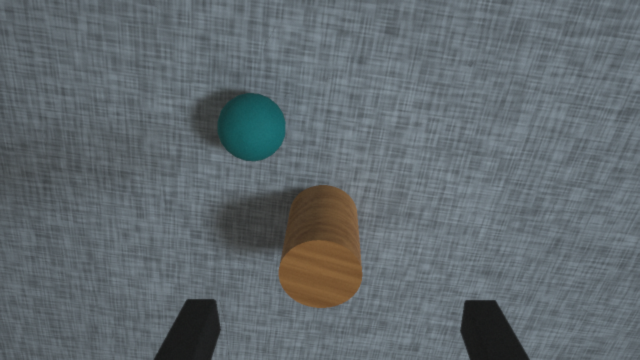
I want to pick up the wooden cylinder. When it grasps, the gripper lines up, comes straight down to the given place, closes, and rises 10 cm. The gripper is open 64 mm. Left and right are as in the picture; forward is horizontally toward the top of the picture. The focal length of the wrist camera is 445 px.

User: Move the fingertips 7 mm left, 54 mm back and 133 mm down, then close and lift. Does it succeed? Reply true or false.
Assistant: true

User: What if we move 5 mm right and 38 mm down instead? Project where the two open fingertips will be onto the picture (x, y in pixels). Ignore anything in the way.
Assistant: (258, 237) and (447, 236)
